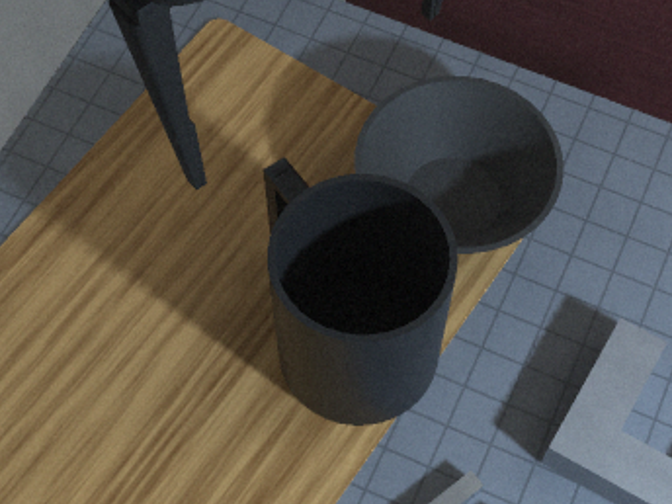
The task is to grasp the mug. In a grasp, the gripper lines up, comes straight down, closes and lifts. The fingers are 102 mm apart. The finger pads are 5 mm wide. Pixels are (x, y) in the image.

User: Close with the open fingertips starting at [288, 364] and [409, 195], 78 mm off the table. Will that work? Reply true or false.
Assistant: true
